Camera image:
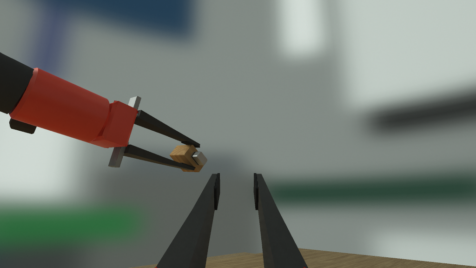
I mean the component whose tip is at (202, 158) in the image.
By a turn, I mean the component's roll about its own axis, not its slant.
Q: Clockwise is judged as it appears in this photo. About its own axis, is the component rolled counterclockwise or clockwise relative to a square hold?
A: clockwise
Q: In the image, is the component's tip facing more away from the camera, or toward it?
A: toward
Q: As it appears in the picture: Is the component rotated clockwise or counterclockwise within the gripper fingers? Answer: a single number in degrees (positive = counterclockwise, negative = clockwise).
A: -27
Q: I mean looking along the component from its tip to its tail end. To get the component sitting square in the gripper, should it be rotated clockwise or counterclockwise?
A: counterclockwise
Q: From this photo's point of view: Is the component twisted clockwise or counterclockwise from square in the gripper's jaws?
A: clockwise
